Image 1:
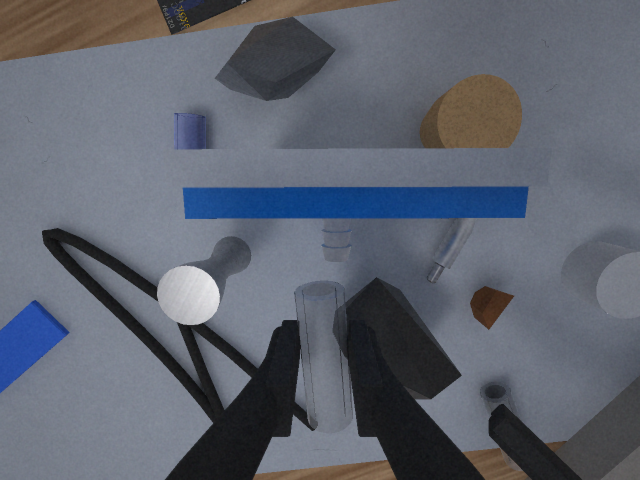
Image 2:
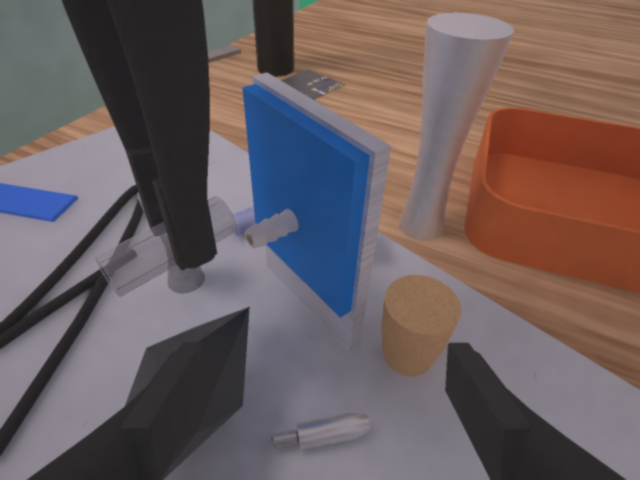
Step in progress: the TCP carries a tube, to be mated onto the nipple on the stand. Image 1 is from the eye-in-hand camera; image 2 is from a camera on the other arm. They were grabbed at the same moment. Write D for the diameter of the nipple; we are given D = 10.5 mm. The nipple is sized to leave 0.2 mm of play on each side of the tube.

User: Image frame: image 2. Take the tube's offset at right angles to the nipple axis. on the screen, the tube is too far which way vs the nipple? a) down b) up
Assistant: b
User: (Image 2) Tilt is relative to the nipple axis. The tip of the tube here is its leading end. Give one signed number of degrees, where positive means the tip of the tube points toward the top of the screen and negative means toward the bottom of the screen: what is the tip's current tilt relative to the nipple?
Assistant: 5
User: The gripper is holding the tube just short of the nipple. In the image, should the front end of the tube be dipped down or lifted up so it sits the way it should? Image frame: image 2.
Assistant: down
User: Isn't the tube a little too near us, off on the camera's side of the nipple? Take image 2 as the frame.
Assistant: Yes
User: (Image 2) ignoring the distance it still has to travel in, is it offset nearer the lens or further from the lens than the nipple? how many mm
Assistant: nearer the lens, 4 mm
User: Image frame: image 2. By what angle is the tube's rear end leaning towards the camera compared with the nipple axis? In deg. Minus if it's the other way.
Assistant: 2
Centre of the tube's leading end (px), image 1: [319, 289]
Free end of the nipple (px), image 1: [336, 259]
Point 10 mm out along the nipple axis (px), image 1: [336, 286]
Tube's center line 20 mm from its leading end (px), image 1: [324, 344]
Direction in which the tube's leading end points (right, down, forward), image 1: [-0.08, -0.97, -0.24]
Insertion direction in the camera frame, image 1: [0.00, -0.98, -0.20]
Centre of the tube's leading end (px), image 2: [224, 214]
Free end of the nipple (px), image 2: [249, 239]
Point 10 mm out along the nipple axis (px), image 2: [228, 249]
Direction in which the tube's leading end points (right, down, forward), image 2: [0.73, -0.48, 0.49]
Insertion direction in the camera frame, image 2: [0.78, -0.41, 0.47]
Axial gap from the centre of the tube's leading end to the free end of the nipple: 7 mm
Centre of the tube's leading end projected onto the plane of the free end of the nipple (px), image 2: [239, 208]
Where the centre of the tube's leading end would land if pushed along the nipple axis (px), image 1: [319, 269]
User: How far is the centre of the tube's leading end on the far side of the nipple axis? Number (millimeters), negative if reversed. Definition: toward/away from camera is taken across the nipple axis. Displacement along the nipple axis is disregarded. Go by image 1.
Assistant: -13
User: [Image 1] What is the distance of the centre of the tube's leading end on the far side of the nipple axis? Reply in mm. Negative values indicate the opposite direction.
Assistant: -13
